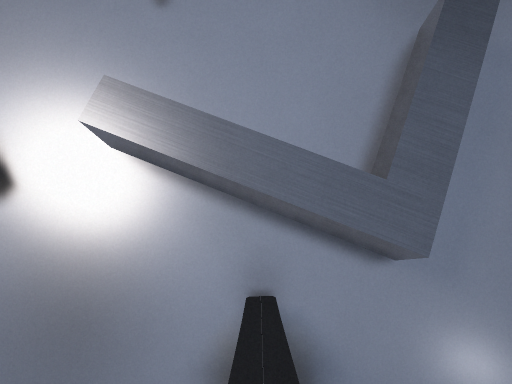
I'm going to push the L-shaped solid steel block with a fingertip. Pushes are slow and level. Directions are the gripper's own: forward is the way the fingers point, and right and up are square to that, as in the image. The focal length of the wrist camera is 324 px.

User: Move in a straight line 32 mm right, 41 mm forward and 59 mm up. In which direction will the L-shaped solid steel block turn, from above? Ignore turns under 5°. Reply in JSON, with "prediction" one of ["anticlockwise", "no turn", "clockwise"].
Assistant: {"prediction": "no turn"}

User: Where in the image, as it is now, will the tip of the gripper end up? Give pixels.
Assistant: (318, 152)
